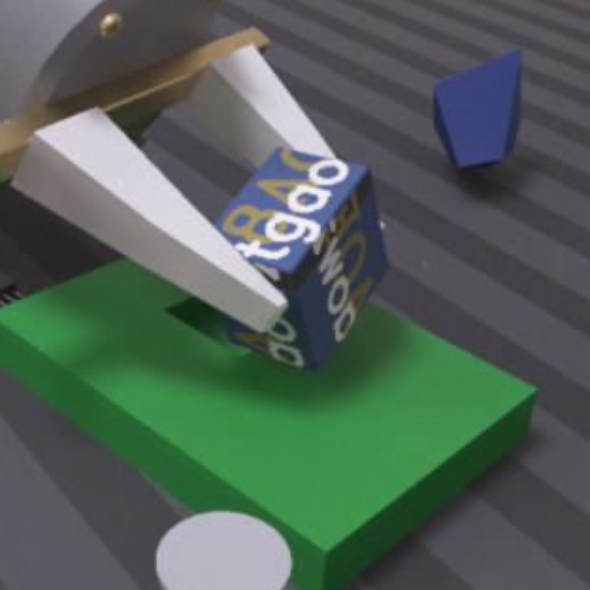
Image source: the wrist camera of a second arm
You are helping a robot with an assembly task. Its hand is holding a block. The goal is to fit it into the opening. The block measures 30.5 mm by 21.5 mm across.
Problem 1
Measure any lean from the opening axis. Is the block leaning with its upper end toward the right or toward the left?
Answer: Its upper end is leaning toward the left.
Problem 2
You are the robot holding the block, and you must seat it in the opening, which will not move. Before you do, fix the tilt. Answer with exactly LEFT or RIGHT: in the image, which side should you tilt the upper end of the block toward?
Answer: RIGHT
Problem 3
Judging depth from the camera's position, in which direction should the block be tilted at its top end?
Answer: Away from the camera's position
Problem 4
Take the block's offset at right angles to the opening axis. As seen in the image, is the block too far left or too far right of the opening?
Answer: Too far right
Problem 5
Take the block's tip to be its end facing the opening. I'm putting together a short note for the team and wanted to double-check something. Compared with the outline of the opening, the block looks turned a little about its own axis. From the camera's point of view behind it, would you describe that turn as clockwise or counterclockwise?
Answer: Counterclockwise
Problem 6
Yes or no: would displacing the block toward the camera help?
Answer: No
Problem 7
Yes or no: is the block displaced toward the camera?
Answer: Yes
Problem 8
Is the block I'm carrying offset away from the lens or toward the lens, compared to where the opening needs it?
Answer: It's offset toward the lens.
